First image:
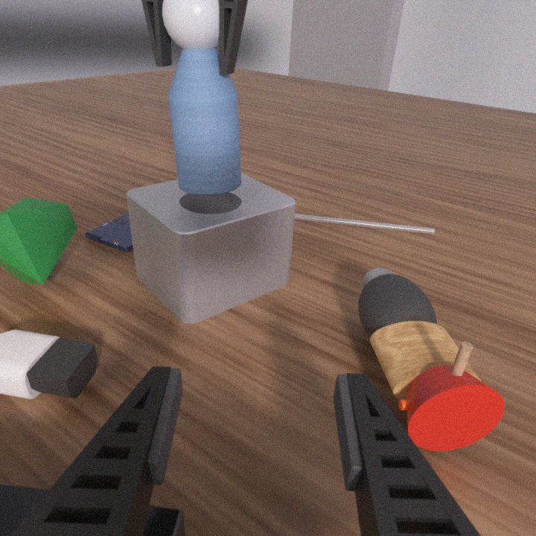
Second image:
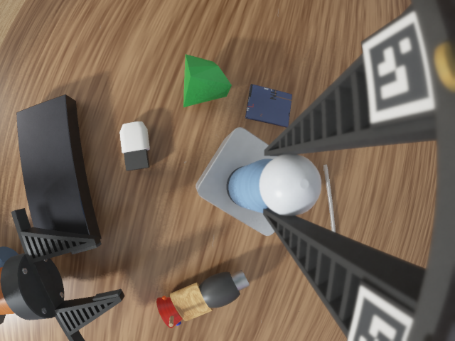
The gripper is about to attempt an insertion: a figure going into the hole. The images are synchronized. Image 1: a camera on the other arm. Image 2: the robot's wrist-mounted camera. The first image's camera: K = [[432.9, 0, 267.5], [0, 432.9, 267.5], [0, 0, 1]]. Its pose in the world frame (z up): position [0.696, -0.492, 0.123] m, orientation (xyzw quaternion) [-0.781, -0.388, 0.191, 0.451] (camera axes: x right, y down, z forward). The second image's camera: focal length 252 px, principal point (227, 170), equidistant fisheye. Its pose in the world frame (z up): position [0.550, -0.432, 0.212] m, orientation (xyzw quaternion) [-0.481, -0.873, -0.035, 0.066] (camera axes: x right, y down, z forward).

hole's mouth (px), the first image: (210, 201)
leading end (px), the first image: (210, 184)
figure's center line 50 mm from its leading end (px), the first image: (200, 61)
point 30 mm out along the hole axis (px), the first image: (209, 134)
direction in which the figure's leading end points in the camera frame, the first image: [0.01, 0.88, 0.48]
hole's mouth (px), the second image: (246, 186)
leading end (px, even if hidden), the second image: (249, 187)
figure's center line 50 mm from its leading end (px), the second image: (276, 185)
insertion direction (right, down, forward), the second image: [-0.15, 0.00, 0.99]
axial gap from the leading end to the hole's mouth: 7.8 mm
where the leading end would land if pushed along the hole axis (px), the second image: (246, 186)
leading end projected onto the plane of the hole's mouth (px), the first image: (210, 201)

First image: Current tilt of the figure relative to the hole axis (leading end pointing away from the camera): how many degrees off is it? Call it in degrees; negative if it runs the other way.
-3

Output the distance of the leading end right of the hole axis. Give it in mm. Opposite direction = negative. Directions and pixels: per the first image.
0.0

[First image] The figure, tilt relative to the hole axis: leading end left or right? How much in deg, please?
right, 3 deg

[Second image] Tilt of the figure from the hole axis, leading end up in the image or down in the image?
down
